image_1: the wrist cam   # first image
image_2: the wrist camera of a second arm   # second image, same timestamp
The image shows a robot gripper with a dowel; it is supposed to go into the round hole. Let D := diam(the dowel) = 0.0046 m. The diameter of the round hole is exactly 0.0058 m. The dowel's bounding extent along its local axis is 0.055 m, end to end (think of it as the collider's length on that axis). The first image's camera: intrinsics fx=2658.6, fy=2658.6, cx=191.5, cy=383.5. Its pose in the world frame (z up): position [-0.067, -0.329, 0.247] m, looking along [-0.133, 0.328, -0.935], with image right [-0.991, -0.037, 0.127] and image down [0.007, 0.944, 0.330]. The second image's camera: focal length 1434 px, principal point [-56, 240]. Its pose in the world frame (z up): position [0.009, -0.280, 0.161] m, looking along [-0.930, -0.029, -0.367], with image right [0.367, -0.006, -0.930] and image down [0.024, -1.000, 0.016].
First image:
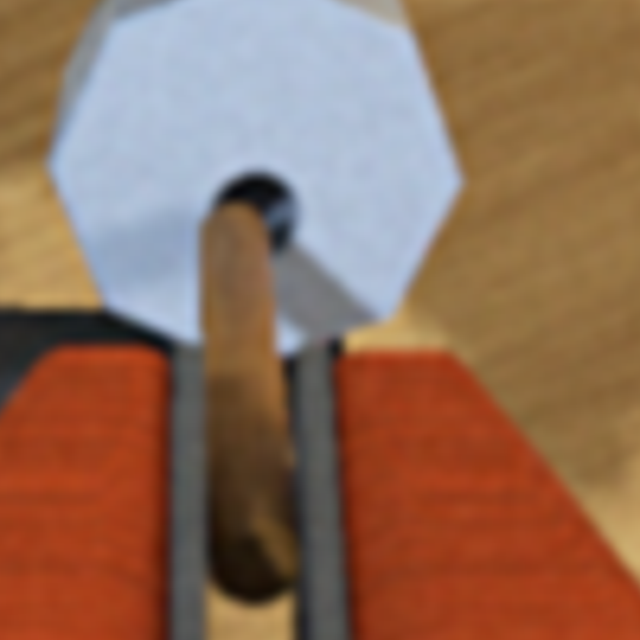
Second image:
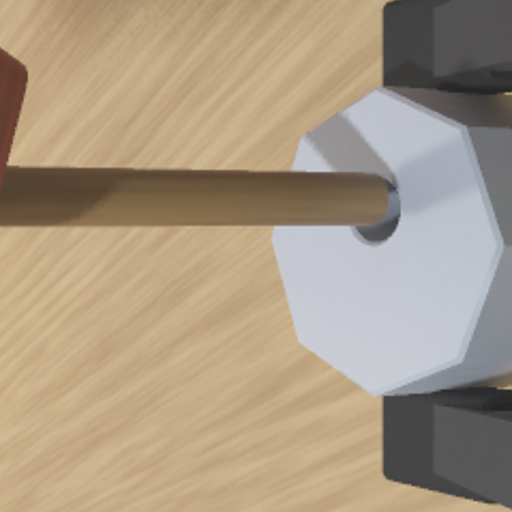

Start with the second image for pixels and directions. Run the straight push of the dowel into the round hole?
No. Move the dowel 0.9 mm down in the image and 1.5 mm farther from the camera. Then push it straight in.
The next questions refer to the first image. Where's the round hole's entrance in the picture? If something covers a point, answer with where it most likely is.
[255, 216]
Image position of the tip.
[231, 234]
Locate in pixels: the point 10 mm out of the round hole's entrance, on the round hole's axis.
[258, 261]
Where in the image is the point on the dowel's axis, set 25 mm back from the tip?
[240, 359]
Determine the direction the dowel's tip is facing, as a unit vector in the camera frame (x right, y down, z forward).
[-0.01, -0.34, 0.94]
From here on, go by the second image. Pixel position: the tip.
[374, 199]
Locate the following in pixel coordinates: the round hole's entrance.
[373, 209]
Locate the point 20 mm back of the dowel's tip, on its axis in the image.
[191, 197]
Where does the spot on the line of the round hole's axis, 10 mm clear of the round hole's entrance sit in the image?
[287, 208]
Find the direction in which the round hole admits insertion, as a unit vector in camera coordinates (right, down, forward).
[0.88, 0.00, 0.48]
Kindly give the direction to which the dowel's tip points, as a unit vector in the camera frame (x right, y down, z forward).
[0.88, -0.01, 0.48]
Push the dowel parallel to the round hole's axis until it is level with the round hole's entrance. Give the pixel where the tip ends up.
[386, 199]
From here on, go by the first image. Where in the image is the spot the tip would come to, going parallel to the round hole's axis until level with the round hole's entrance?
[231, 228]
